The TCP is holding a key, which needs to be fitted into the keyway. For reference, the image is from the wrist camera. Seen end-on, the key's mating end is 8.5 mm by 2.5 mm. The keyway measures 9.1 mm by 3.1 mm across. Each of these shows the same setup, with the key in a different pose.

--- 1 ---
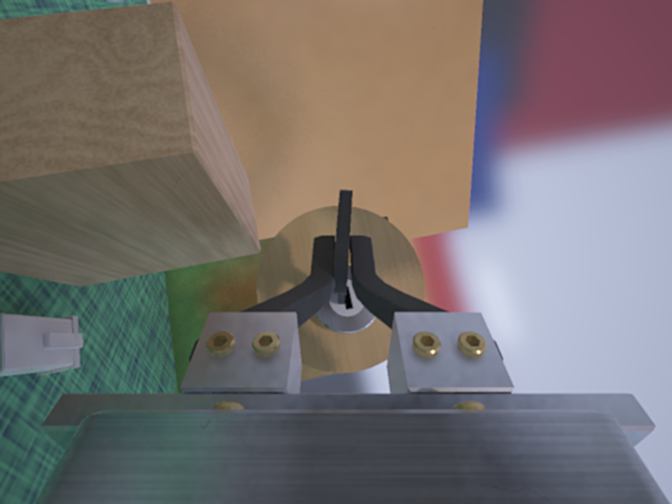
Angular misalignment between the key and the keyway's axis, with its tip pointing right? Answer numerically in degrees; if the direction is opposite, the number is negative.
+4
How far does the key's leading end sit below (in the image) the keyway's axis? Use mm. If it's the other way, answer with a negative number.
+1.5
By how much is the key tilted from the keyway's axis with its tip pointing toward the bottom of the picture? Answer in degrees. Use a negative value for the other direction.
+15
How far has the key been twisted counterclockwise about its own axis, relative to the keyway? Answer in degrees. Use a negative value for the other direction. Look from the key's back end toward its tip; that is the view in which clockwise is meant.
-17
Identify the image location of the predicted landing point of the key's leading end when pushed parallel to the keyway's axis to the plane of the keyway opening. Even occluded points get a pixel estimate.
[341, 301]
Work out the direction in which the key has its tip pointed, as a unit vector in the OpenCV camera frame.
[0.00, 0.48, 0.88]

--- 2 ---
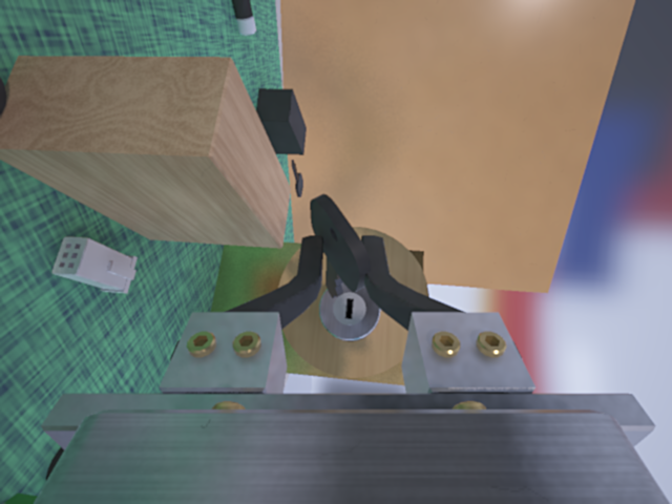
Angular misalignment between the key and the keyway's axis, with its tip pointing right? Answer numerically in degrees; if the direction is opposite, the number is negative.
-7
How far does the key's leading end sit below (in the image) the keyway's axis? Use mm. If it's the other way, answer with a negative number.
-3.1
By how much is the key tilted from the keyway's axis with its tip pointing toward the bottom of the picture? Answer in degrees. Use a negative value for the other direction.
+7
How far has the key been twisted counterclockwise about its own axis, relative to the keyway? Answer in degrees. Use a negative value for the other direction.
+37
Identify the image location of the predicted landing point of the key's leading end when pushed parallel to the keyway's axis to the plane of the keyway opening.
[337, 301]
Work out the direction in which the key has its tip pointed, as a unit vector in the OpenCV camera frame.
[-0.04, 0.41, 0.91]

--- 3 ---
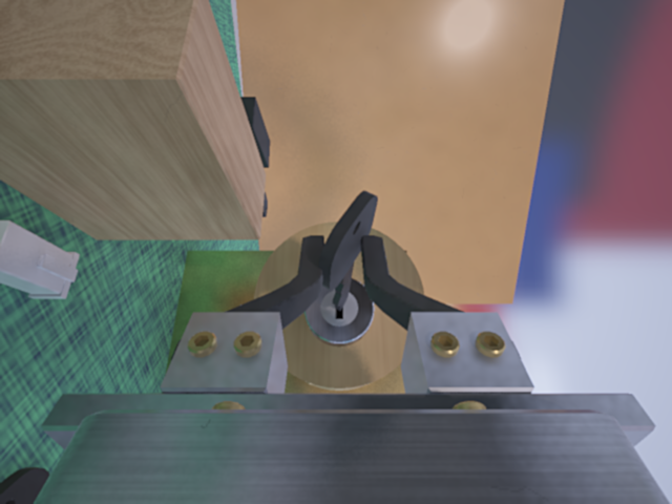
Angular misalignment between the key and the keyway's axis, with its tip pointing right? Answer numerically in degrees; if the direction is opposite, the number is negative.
-3
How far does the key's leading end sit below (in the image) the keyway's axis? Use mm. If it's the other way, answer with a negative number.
-0.2
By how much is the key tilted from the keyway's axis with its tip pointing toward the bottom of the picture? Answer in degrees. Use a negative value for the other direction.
+10
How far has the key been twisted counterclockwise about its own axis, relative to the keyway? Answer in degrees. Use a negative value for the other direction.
-31
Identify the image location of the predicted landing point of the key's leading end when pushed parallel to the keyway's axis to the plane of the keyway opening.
[339, 307]
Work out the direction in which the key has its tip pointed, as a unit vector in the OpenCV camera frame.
[-0.05, 0.53, 0.85]

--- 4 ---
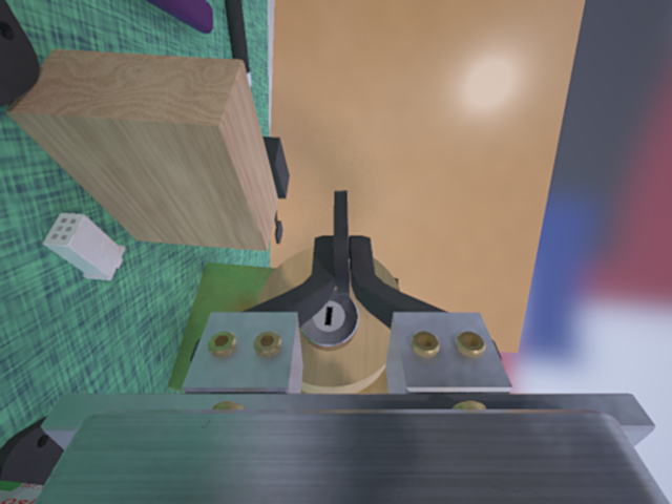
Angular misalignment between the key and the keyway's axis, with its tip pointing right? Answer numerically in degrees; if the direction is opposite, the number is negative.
+3
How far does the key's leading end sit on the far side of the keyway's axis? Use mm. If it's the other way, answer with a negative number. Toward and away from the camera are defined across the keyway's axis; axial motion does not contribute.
-0.7
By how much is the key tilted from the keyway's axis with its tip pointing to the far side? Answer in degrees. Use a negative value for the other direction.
+2
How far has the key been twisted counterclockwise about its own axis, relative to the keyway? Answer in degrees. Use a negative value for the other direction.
+5
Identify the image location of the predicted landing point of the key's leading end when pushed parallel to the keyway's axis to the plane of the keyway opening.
[345, 317]
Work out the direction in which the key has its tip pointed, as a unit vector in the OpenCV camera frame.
[0.05, 0.45, 0.89]

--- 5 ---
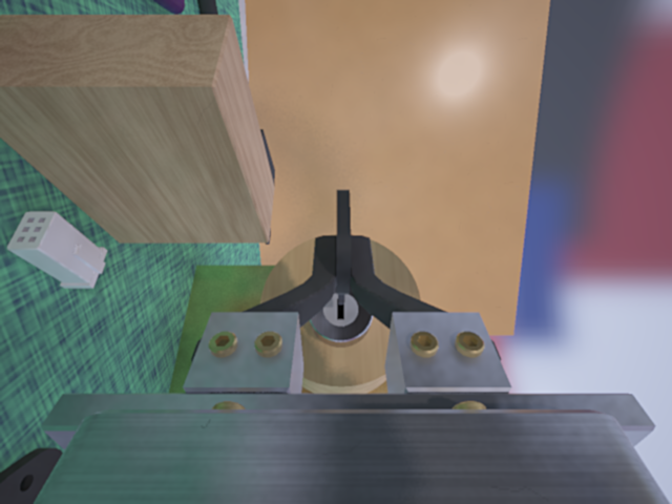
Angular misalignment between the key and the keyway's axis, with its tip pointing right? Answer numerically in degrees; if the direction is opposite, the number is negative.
0
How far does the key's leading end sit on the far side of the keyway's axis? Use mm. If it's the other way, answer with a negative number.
0.0
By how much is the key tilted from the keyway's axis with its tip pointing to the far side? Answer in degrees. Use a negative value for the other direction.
0
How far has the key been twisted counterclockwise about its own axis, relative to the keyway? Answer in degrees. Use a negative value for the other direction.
0
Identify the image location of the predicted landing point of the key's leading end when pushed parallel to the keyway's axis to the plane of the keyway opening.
[340, 309]
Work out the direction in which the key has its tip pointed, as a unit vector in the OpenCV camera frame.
[0.00, 0.48, 0.88]

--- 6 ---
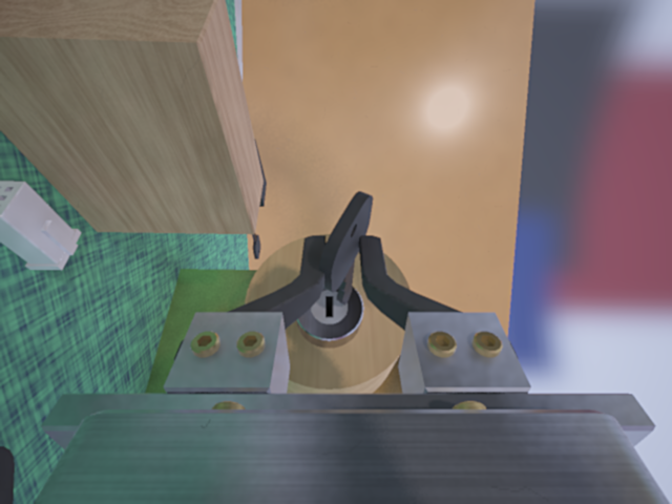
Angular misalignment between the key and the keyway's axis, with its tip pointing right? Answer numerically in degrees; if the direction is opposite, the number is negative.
+1
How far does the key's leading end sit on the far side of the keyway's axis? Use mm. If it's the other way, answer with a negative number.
+1.8
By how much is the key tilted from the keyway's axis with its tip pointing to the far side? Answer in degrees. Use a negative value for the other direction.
+5
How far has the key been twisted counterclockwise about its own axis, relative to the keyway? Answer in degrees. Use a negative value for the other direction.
-27
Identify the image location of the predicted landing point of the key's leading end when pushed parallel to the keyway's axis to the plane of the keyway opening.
[343, 303]
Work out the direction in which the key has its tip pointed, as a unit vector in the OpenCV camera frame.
[0.00, 0.48, 0.88]

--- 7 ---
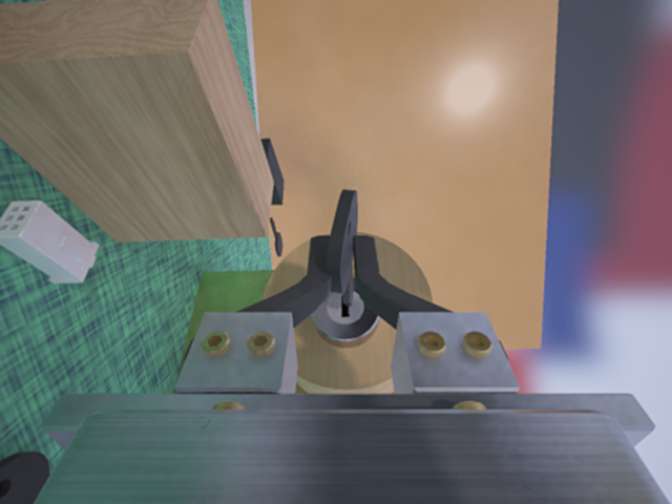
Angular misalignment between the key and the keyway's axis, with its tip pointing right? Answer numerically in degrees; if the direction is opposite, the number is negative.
0
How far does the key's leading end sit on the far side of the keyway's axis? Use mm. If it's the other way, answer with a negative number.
+1.4
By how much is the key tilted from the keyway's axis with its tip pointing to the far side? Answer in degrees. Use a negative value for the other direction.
+2
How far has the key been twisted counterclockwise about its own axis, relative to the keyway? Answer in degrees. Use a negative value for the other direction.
-11
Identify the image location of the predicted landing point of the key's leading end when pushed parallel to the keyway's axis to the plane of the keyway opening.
[349, 302]
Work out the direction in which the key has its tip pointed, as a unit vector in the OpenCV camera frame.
[0.06, 0.49, 0.87]

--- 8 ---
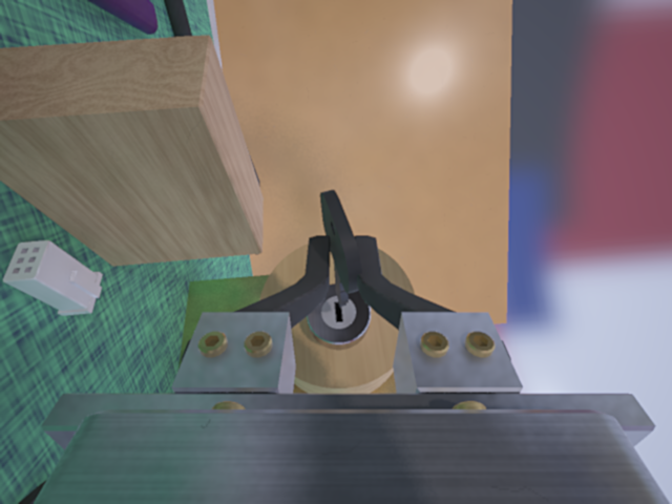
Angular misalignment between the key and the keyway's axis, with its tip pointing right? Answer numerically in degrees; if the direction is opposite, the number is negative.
+1
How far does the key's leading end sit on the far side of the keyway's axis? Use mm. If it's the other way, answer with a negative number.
-0.7
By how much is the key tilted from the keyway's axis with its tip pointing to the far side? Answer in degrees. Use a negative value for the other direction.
-1
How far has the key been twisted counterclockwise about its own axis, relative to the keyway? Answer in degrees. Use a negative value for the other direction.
+12
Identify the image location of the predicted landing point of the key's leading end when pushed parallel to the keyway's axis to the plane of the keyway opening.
[342, 313]
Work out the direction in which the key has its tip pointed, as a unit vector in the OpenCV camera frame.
[0.03, 0.50, 0.87]
